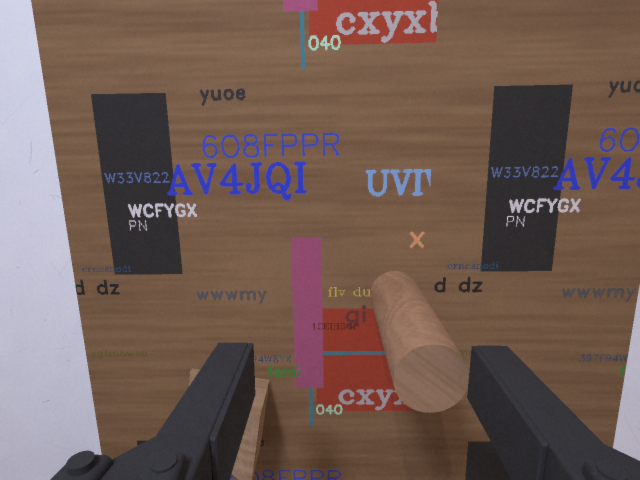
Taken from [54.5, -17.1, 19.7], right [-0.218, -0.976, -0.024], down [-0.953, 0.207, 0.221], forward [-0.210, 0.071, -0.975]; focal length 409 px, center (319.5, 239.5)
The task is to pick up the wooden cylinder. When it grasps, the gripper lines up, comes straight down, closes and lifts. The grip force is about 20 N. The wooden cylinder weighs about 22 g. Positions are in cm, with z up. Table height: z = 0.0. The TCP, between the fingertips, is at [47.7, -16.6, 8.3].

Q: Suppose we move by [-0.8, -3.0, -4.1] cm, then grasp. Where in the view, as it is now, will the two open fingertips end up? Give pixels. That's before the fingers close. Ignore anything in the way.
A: [347, 320] and [511, 322]

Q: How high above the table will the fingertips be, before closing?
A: 4.2 cm

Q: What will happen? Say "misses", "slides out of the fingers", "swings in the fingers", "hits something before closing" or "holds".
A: holds

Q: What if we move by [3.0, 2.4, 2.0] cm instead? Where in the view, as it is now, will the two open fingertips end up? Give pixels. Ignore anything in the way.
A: [117, 323] and [381, 326]
